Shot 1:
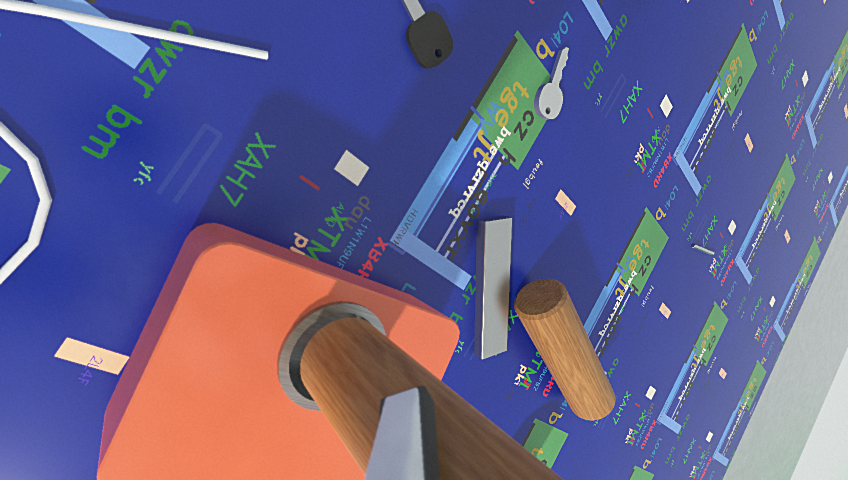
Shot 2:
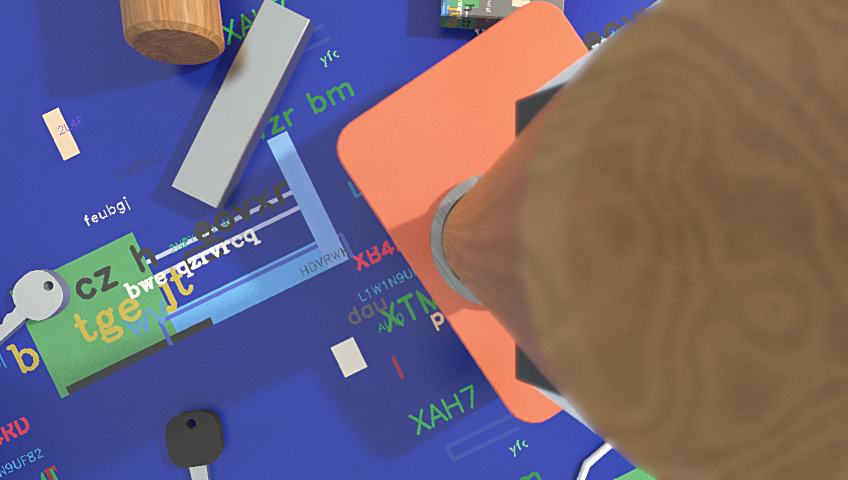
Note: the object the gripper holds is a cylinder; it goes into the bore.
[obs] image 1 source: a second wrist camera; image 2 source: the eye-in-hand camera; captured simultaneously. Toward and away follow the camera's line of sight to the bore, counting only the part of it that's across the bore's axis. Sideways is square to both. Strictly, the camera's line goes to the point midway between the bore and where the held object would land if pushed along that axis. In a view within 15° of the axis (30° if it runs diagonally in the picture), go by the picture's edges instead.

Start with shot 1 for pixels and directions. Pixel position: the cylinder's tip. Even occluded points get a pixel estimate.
(341, 356)

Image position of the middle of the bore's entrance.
(336, 357)

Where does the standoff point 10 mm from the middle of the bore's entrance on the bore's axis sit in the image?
(347, 369)

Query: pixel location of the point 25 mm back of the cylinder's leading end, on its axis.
(371, 389)

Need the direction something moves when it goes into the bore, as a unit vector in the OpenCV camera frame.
[-0.54, -0.20, 0.82]

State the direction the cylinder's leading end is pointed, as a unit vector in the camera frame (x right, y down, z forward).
[-0.54, -0.20, 0.82]

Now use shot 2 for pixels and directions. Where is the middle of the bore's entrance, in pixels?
(497, 239)

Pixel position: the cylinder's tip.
(493, 239)

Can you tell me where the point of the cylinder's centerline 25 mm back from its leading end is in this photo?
(509, 239)

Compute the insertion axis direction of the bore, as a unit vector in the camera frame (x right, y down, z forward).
[0.00, 0.00, 1.00]

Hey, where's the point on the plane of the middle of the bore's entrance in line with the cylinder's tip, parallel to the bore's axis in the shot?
(492, 239)

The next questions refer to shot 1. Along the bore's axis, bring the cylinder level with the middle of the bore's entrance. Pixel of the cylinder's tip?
(339, 355)

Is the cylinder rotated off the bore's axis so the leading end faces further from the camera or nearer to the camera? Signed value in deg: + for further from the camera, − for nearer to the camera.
0

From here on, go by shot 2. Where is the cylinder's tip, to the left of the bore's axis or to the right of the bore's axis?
Left

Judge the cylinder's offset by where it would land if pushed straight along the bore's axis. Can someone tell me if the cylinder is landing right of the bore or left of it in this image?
It's landing left of it.
